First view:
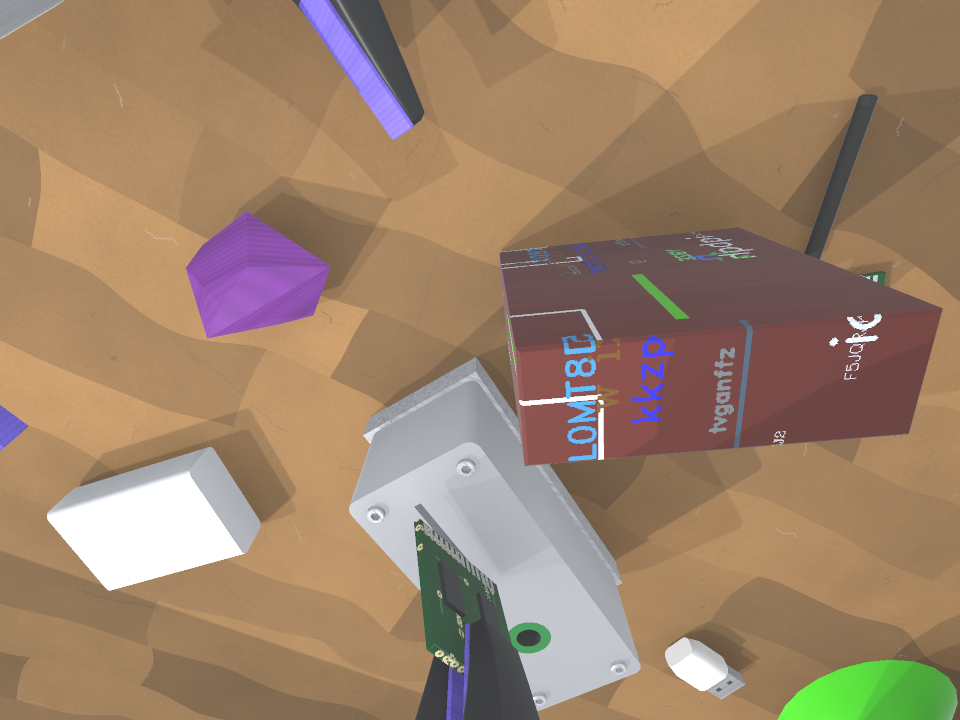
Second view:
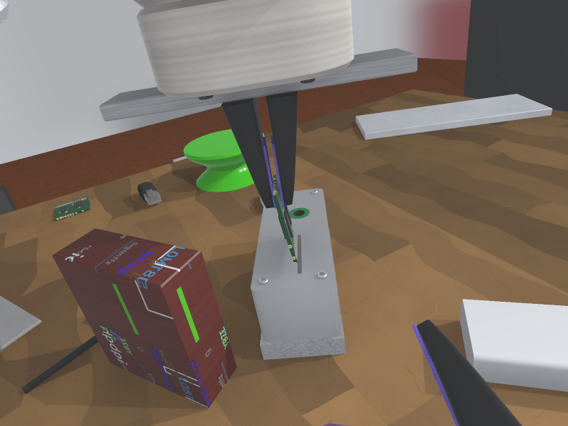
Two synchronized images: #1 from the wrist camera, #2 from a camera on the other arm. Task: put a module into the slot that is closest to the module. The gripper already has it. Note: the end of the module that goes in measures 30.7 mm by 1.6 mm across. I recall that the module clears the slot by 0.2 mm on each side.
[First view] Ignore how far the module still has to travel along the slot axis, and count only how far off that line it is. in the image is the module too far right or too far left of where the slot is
too far right

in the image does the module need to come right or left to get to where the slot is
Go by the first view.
left

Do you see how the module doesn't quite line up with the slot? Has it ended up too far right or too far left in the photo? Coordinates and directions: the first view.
It's ended up too far right.

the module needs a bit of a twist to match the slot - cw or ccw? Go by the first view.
cw

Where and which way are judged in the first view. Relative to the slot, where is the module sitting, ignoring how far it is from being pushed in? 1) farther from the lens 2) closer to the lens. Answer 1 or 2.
2

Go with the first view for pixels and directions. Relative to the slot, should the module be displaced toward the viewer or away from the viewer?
Away from the viewer

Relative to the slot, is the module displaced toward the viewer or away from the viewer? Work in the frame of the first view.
Toward the viewer

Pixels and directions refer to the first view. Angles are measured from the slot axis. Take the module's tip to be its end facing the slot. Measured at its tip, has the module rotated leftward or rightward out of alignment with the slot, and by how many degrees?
Leftward, 10°
